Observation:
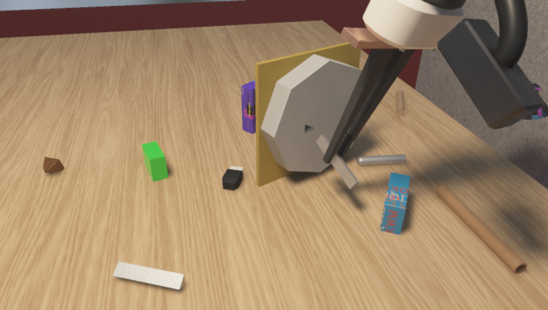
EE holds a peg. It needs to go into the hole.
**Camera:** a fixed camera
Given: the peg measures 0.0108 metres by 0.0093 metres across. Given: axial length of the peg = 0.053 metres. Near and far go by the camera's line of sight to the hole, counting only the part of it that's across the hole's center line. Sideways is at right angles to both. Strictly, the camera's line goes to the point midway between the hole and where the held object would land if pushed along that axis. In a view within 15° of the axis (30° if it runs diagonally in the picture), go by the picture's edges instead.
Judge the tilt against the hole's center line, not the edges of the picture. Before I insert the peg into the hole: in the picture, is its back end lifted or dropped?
Dropped

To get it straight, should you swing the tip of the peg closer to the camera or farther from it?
farther

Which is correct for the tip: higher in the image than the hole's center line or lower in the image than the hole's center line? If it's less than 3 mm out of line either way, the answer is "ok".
ok

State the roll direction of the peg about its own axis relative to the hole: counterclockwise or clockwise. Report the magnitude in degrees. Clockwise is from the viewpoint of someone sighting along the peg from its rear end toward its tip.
Can't tell exactly from this view: probably between 32° clockwise and 2° clockwise. A closer look or another angle would help.

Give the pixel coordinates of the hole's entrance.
(307, 129)

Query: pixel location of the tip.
(321, 137)

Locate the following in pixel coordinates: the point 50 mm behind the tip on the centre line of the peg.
(353, 182)

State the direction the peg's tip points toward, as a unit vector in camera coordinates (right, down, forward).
[-0.52, -0.78, 0.35]

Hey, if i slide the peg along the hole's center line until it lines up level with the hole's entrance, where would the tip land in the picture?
(308, 129)
